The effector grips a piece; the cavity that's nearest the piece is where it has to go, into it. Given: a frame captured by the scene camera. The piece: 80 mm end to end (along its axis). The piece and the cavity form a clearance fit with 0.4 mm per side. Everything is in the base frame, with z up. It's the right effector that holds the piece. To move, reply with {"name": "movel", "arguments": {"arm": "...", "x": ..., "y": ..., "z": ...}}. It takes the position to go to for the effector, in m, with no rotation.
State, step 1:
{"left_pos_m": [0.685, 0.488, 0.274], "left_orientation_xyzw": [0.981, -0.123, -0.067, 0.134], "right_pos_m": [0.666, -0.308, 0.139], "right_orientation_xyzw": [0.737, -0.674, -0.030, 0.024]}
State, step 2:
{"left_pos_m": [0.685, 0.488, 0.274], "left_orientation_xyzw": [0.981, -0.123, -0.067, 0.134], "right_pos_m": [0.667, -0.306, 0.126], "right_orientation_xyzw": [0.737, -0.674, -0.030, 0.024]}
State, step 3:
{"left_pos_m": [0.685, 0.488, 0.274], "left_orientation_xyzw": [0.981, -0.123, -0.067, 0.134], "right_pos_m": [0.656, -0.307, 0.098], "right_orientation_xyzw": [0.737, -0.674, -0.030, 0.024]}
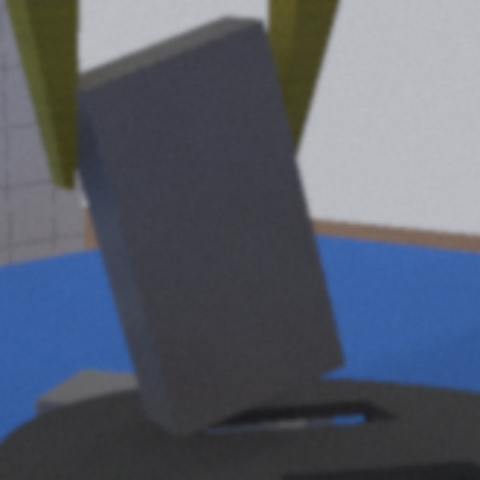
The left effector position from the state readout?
[0.685, 0.488, 0.274]
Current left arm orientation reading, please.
[0.981, -0.123, -0.067, 0.134]
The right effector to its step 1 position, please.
{"name": "movel", "arguments": {"arm": "right", "x": 0.666, "y": -0.308, "z": 0.139}}
